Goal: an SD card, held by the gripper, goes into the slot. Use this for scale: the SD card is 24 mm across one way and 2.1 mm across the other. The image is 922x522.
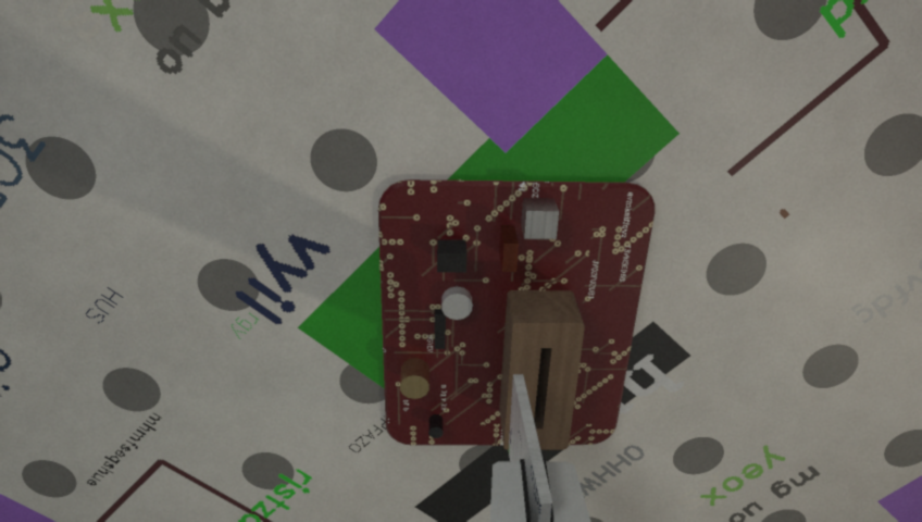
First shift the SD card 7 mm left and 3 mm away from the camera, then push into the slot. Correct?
No. That move goes the wrong way. Tilt the SD card's rear end 2° left and 6° toward the camera, pivoting on its leading end. Move the SD card 7 mm right and 3 mm away from the camera. Then guide it straight in.
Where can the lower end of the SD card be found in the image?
[515, 413]
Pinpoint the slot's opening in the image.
[542, 389]
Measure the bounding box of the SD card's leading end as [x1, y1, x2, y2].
[508, 373, 522, 450]
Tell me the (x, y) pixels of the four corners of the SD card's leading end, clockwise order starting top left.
[513, 374], [522, 373], [517, 449], [508, 450]
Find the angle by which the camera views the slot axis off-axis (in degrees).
40°
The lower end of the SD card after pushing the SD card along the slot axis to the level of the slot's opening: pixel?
[510, 383]
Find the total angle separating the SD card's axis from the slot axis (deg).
6°
